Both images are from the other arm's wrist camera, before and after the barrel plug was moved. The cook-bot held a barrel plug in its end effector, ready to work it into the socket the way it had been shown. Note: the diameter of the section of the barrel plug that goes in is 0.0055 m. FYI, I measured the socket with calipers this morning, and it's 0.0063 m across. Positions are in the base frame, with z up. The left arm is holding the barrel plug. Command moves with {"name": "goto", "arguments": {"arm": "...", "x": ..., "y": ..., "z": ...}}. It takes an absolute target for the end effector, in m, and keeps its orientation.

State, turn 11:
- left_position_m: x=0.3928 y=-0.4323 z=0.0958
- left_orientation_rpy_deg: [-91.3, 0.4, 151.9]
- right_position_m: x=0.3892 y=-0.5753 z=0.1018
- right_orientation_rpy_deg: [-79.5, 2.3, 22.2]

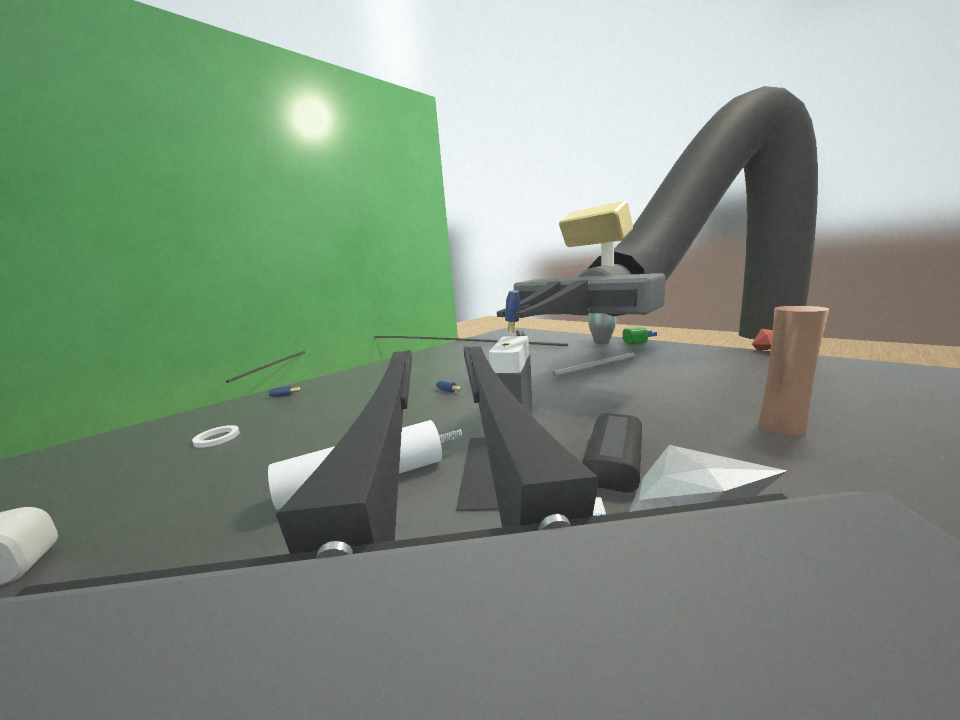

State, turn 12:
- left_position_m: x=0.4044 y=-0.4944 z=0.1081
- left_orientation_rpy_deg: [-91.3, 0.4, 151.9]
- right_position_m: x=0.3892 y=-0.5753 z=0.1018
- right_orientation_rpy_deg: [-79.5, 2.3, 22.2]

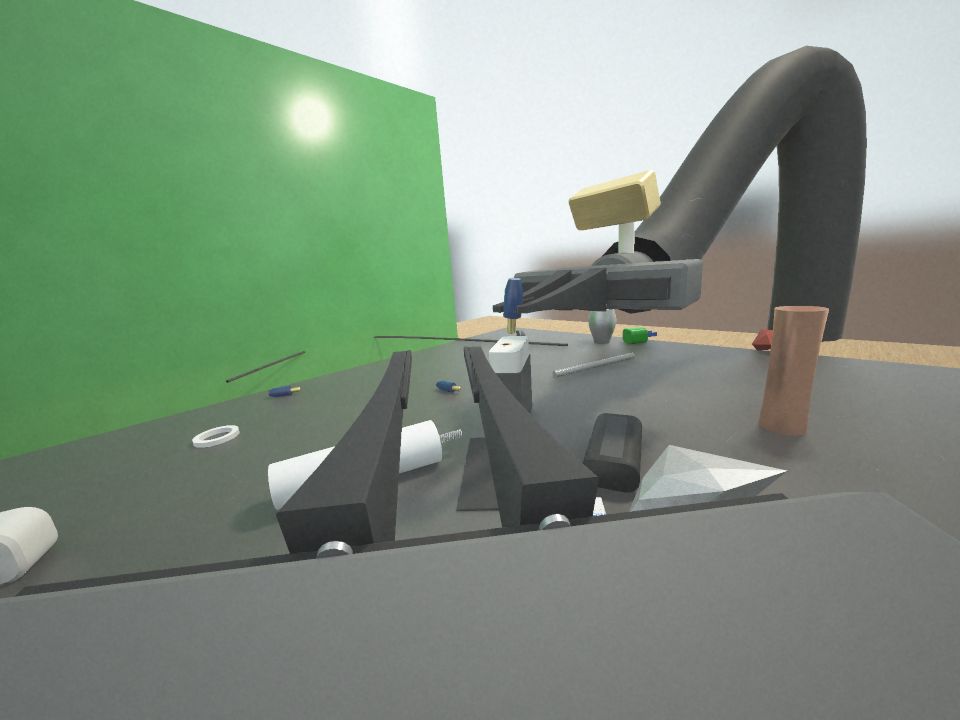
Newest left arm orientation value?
[-91.3, 0.4, 151.9]
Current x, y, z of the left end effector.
x=0.4044 y=-0.4944 z=0.1081
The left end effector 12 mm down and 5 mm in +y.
{"name": "goto", "arguments": {"arm": "left", "x": 0.4044, "y": -0.4894, "z": 0.0961}}
